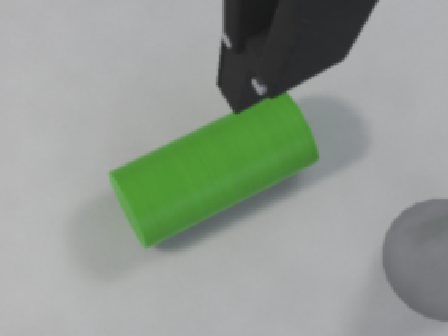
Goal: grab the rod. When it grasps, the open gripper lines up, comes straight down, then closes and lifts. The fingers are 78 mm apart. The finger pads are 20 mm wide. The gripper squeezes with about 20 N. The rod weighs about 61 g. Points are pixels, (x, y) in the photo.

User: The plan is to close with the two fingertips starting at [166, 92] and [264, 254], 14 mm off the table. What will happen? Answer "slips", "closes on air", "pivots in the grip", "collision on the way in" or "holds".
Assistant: holds
